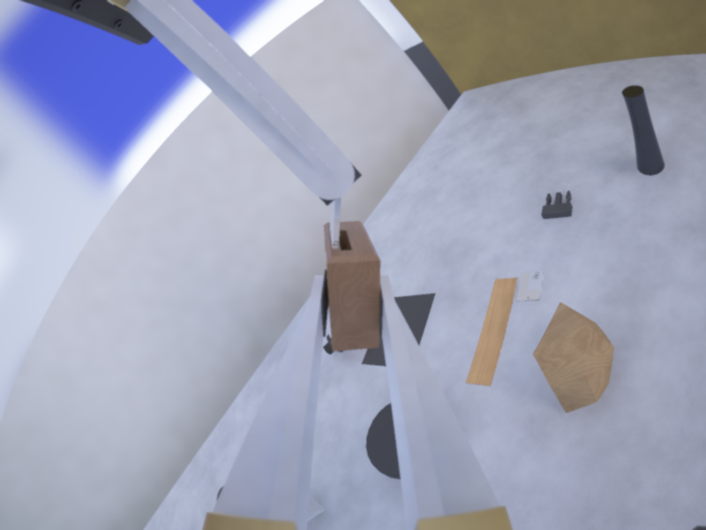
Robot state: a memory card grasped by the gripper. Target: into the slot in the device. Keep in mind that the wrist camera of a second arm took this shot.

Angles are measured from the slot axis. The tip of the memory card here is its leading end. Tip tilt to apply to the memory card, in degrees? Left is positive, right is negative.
-5.0°
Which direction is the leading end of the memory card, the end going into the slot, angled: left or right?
left
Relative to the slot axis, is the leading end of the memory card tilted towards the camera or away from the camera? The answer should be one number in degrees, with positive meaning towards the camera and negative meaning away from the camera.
-1.1
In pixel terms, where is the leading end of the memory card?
(333, 238)
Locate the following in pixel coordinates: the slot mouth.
(343, 239)
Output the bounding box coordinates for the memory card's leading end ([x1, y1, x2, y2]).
[329, 228, 338, 249]
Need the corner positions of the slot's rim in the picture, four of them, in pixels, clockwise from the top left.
(336, 230), (346, 229), (352, 249), (341, 250)
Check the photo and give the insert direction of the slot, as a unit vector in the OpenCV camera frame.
[0.03, 0.92, 0.40]
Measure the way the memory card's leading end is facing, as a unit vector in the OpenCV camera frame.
[-0.06, 0.91, 0.42]
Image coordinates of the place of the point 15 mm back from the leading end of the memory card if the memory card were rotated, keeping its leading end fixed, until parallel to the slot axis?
(332, 201)
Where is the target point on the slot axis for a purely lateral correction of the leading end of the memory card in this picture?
(343, 236)
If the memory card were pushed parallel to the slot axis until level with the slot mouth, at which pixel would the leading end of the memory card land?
(333, 240)
